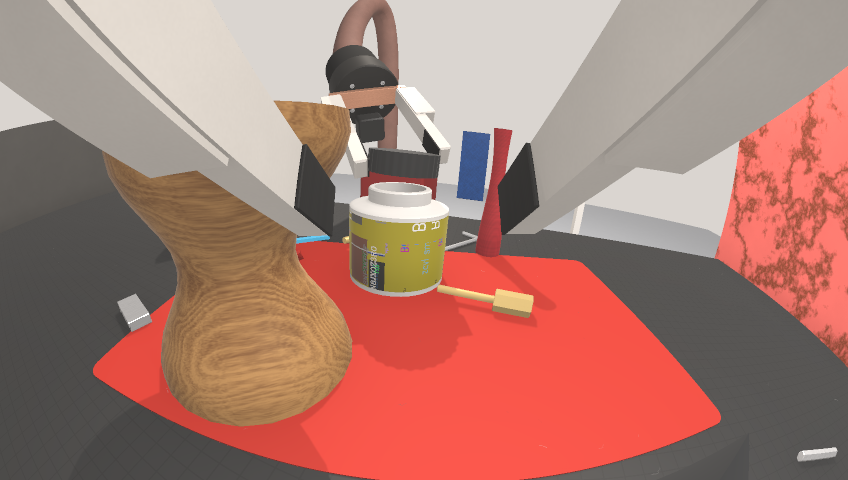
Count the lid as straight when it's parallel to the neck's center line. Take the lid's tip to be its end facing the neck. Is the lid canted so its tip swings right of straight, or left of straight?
Left
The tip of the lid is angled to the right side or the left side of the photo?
It is angled to the left side.
